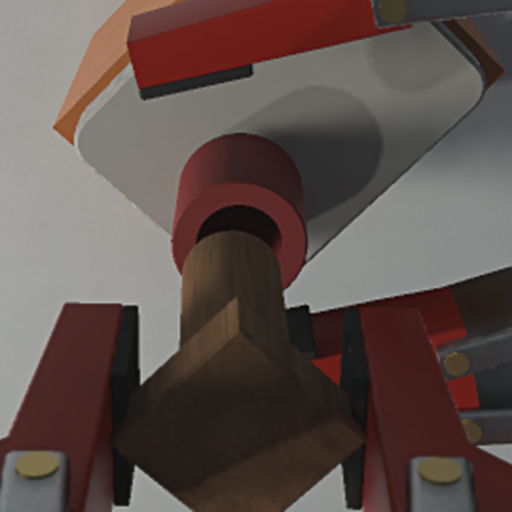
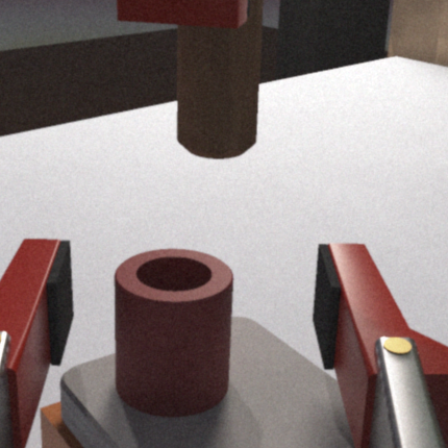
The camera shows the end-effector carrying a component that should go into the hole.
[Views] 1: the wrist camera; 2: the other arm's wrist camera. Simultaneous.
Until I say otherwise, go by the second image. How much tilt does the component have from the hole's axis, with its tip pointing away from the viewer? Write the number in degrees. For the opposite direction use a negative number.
2
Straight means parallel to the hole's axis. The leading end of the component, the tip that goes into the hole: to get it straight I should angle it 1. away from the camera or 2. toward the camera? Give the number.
2
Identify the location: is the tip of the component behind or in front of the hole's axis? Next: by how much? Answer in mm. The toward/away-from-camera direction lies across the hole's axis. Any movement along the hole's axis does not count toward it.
0.6 mm in front
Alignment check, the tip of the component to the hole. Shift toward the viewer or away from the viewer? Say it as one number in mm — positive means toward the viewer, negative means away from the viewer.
-0.6
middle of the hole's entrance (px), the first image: [239, 245]
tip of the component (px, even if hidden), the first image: [231, 270]
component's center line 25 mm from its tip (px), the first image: [234, 345]
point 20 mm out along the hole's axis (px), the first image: [238, 294]
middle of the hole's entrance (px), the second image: [174, 273]
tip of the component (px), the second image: [216, 148]
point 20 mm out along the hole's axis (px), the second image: [175, 182]
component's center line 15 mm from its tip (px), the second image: [218, 73]
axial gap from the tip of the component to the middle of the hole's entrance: 27.5 mm
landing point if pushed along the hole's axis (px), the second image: [211, 275]
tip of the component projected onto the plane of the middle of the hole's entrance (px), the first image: [233, 205]
